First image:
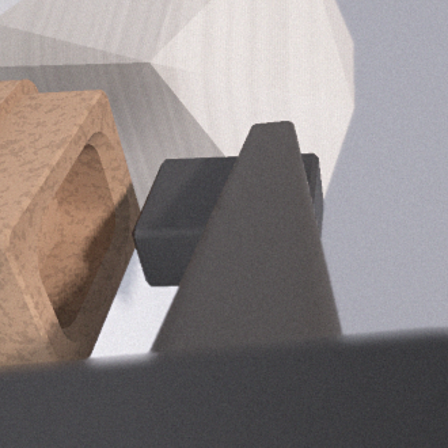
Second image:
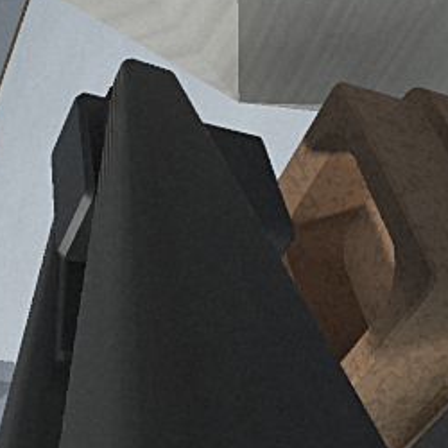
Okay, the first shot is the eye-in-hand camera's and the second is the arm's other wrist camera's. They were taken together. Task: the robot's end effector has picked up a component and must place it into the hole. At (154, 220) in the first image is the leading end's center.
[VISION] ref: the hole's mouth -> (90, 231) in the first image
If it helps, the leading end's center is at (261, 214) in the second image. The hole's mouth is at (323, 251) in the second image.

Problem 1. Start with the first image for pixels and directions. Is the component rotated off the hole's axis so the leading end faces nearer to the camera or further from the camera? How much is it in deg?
0°
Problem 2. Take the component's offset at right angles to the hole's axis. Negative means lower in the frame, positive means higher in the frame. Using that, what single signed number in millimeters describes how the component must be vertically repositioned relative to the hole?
-1.1 mm
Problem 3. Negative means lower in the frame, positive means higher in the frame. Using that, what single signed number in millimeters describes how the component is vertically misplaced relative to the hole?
+1.1 mm
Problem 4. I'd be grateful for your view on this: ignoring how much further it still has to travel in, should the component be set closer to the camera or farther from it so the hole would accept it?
closer
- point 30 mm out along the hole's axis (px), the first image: (319, 224)
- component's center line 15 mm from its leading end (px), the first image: (265, 216)
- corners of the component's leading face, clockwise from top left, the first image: (161, 162), (174, 209), (146, 283), (131, 233)
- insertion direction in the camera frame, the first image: [-0.99, 0.05, 0.11]
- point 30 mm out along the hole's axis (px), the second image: (61, 197)
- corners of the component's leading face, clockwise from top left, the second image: (263, 141), (296, 235), (258, 291), (231, 196)
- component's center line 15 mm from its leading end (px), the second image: (132, 186)
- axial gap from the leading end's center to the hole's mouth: 7.6 mm
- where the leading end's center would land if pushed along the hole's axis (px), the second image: (321, 226)
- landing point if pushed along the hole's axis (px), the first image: (99, 222)
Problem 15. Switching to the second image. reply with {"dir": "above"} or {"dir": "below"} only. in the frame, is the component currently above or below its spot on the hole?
{"dir": "above"}
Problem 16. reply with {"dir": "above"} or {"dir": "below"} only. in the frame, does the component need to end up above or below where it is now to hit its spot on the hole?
{"dir": "below"}
